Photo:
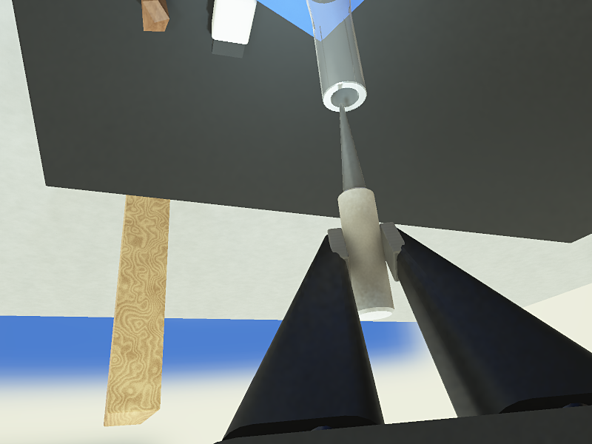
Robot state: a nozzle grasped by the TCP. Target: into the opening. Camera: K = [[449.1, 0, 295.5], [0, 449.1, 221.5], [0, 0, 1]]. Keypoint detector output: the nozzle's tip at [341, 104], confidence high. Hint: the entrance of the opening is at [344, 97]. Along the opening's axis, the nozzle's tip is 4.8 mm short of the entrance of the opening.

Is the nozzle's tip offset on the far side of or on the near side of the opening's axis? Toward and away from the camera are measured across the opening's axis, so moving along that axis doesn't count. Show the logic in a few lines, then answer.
Tip at [341, 104], opening at [344, 97]
Gap along the axis ≈ 4.8 mm
Pushed straight in, it lands at [339, 94]
Its miss has a component of 3.9 px to the near side
Scale that way ≈ 1.67 px/mm
Offset = 3.9 / 1.67 = 2.3 mm
Final answer: Near side
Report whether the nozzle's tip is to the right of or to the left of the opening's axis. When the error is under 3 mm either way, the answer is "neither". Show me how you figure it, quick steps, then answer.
Tip at [341, 104], opening at [344, 97]
Gap along the axis ≈ 4.8 mm
Pushed straight in, it lands at [339, 94]
Its miss has a component of 4.5 px left
Scale that way ≈ 2.51 px/mm
Offset = 4.5 / 2.51 = 1.8 mm
Final answer: neither
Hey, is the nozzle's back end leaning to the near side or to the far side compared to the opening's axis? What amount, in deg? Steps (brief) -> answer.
If it were straight, the nozzle would be seen about 50° from end-on
It's seen about 50° from end-on
Its back end leans 50 - 50 = 0°
Final answer: 0°
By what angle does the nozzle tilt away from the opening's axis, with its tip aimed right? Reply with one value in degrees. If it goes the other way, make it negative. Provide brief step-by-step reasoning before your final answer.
Tip at [341, 104]
50 mm back along its center line: [358, 216]
If it were straight, that would be at [359, 216]
The difference has a component of 0.3 px left
At about 2.91 px/mm, that's 0.3 / 2.91 = 0.1 mm
Its back end leans asin(0.1 / 50) = 0° that way
Final answer: 0
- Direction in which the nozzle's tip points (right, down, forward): [-0.08, -0.90, 0.44]
